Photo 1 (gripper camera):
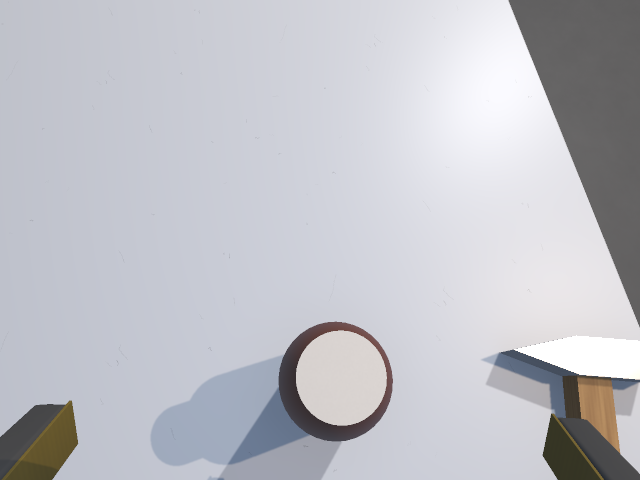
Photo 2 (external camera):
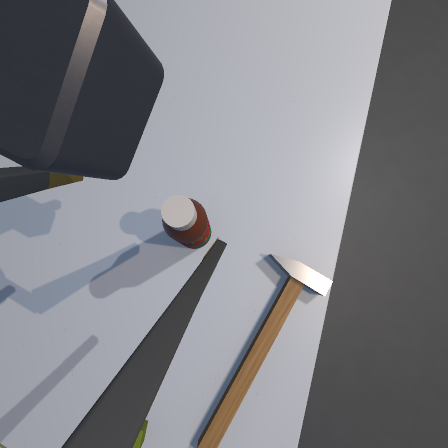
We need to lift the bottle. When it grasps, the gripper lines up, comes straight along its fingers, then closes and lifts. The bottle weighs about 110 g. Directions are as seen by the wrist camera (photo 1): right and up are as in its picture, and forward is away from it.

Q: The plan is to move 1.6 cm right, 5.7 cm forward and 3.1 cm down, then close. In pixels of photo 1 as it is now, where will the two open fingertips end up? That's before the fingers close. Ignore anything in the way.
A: (209, 446) and (509, 453)

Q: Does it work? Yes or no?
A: No

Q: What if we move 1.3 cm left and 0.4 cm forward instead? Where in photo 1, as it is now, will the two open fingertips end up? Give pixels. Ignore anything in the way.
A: (28, 415) and (482, 427)

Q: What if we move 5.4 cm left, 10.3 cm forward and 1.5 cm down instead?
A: (78, 363) and (310, 369)

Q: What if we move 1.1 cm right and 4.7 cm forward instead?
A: (187, 363) and (507, 372)

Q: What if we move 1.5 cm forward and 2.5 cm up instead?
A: (107, 300) and (516, 311)

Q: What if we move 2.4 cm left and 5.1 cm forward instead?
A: (86, 359) and (397, 368)
